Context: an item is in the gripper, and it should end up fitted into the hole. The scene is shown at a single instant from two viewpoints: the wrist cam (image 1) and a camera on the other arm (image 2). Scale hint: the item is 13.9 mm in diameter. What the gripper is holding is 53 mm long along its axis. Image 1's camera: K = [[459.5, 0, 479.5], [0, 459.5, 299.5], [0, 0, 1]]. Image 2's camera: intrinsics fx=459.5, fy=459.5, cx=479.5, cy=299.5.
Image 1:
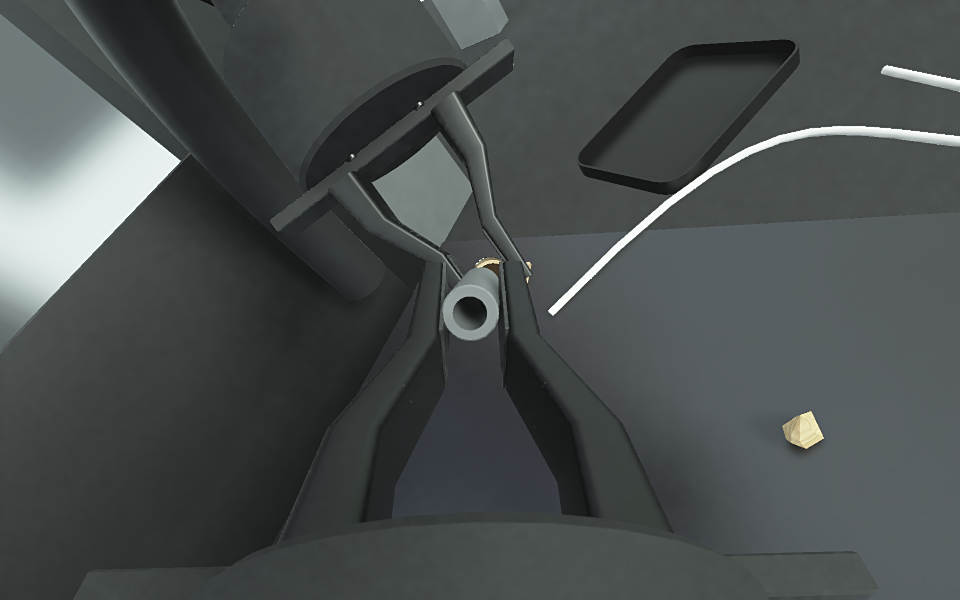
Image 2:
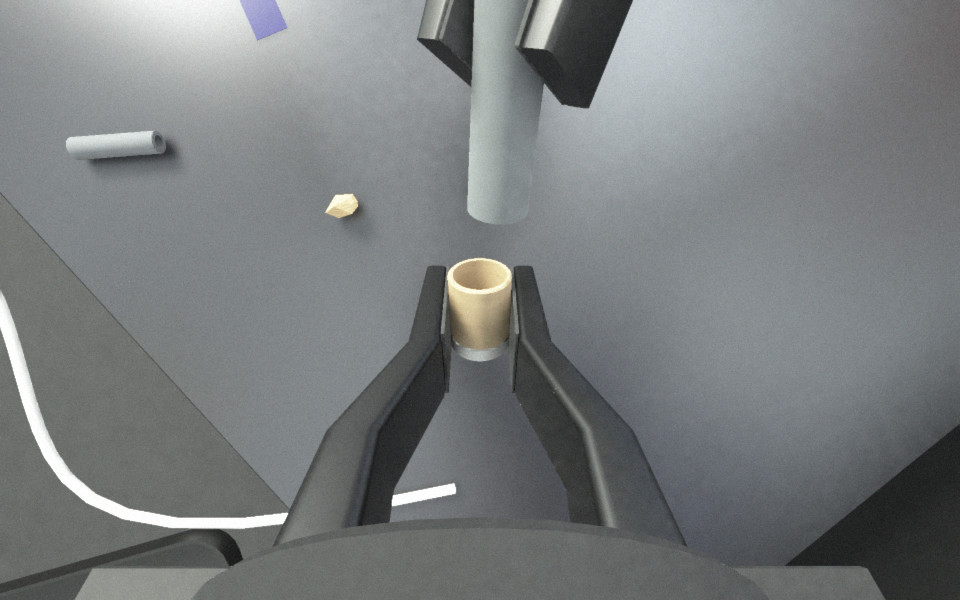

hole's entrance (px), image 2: (479, 274)
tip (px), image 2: (497, 209)
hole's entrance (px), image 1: (492, 281)
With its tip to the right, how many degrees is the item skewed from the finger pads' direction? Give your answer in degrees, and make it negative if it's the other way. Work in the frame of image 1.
4
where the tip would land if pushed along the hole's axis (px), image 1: (479, 280)
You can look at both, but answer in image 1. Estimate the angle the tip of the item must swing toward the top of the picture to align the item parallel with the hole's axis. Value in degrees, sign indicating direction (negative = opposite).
0
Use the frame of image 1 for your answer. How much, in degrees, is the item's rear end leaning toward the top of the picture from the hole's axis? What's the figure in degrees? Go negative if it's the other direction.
0
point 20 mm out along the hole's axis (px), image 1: (495, 287)
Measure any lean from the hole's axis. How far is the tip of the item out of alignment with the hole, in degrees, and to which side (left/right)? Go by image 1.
4 degrees, right
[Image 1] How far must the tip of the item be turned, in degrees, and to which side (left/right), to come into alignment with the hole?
4 degrees, left
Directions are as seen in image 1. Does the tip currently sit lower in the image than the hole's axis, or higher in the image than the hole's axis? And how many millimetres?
0 mm
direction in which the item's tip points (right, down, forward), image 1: [0.05, -0.15, 0.99]
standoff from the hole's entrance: 20 mm
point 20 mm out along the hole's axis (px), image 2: (479, 202)
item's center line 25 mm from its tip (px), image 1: (476, 296)
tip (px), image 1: (480, 286)
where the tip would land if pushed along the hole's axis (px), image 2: (496, 281)
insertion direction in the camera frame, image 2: [0.01, 0.81, 0.59]
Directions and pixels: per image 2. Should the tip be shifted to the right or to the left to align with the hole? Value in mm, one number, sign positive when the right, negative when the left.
-4
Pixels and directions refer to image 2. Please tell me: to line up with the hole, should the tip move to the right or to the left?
left
